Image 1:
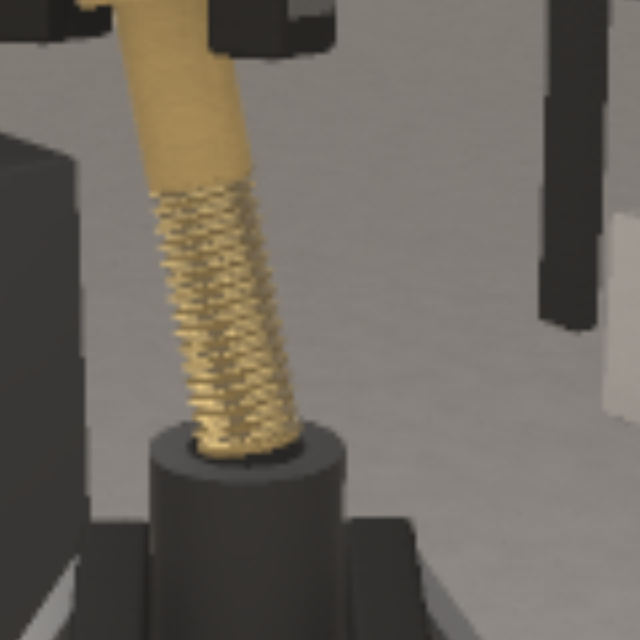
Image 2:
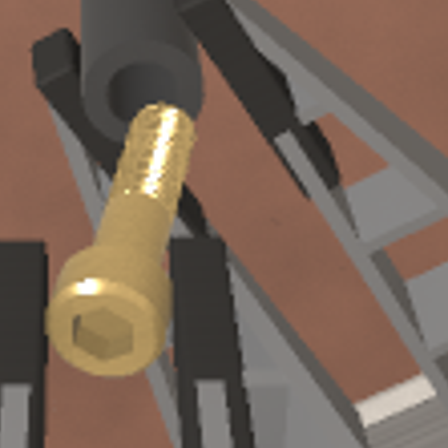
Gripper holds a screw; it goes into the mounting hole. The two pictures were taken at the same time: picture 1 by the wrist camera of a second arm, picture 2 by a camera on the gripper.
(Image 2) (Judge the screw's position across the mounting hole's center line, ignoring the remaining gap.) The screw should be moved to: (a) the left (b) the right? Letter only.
a
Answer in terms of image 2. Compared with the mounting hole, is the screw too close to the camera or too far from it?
Too far
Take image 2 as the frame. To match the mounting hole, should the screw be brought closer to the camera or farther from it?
Closer
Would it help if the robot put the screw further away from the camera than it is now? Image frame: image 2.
No
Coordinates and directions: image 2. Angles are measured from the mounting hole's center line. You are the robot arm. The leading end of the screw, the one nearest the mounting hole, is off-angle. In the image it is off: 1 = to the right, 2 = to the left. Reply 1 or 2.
1
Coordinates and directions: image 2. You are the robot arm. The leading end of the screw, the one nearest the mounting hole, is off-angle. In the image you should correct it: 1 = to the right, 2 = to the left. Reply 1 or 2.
2
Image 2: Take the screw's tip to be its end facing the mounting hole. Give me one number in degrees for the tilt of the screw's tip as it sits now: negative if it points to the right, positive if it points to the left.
-11.6°
